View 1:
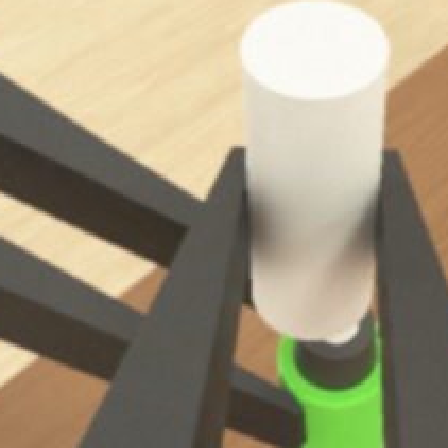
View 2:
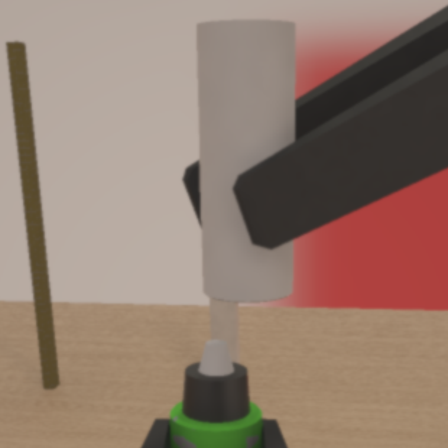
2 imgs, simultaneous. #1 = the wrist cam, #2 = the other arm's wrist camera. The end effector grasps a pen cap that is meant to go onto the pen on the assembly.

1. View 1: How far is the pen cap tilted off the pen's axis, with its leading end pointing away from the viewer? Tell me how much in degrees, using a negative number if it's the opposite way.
-1
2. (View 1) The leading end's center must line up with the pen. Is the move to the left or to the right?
Right
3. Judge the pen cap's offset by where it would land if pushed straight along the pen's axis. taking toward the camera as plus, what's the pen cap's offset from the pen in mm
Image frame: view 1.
+4.9 mm
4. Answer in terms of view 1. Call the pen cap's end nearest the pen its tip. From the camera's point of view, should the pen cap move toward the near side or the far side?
Toward the far side.
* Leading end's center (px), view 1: [312, 290]
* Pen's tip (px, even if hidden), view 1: [336, 303]
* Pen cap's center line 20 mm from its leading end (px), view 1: [313, 199]
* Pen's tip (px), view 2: [216, 342]
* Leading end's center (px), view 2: [248, 292]
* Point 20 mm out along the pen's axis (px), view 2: [216, 240]
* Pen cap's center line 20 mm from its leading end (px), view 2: [247, 185]
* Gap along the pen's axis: 1.04 cm
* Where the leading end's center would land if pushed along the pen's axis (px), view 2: [247, 344]
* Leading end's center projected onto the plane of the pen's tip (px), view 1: [312, 330]
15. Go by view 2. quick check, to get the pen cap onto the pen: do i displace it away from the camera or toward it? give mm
away from the camera, 0.7 mm
